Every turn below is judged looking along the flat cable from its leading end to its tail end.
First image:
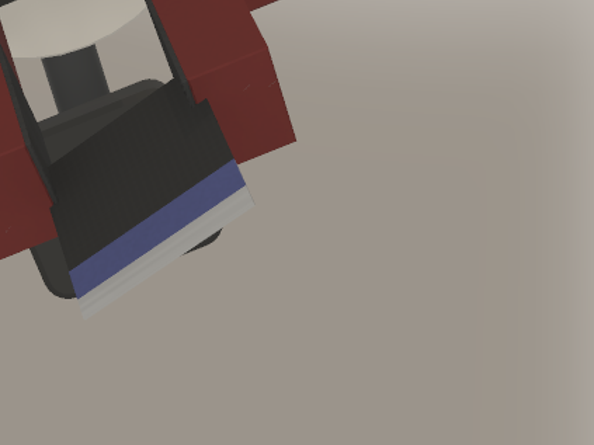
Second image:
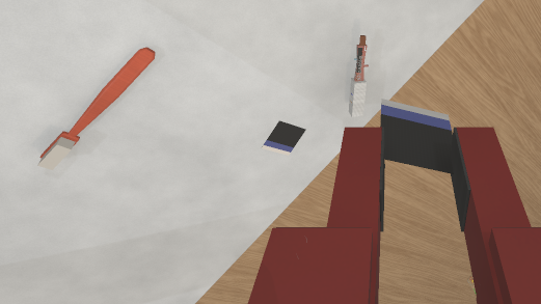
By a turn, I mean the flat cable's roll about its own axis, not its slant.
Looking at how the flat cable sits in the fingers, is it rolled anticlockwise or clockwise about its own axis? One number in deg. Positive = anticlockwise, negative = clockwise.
17
